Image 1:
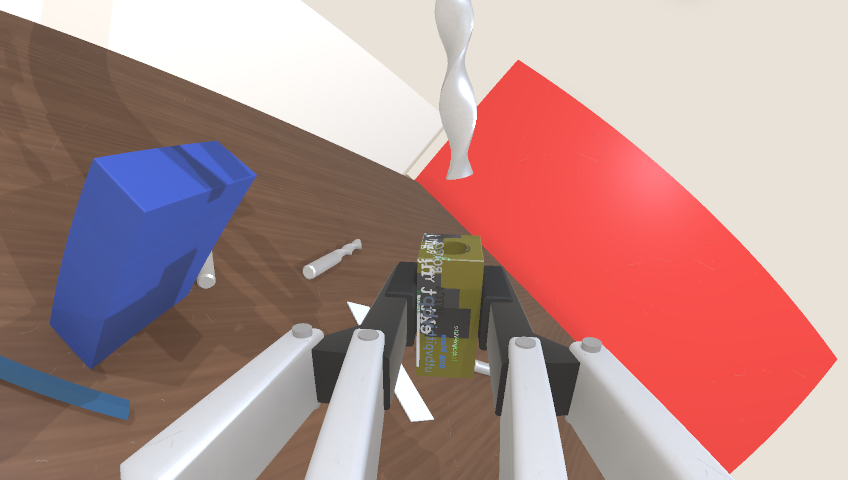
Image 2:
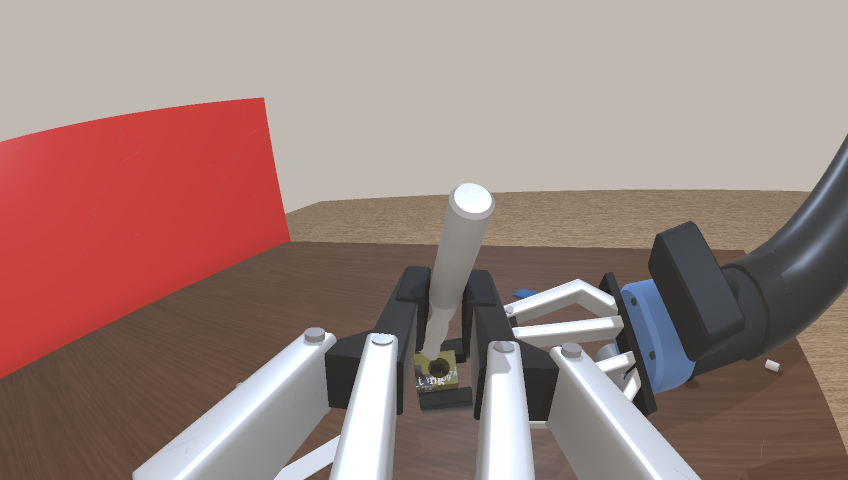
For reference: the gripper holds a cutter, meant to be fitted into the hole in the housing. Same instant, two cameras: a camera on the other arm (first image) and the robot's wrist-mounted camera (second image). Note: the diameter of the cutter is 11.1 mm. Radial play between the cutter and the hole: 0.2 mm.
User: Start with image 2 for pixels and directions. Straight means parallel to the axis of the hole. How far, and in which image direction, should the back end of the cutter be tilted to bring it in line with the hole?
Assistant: 6° to the left
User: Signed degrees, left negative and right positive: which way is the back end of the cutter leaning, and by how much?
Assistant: +6°
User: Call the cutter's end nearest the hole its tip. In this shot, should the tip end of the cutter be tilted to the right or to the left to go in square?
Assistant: It should be tilted to the right.
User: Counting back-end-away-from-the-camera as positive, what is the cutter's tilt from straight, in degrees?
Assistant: -3 degrees
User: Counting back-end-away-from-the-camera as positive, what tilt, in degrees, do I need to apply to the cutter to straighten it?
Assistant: 3 degrees
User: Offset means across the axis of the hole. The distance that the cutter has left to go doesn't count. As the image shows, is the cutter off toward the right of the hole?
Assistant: No
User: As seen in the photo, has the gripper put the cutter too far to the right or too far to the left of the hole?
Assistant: It has put it too far to the left.
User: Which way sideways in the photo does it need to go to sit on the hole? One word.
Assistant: right
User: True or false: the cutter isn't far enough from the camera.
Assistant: False
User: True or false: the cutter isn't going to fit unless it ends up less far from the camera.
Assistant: True
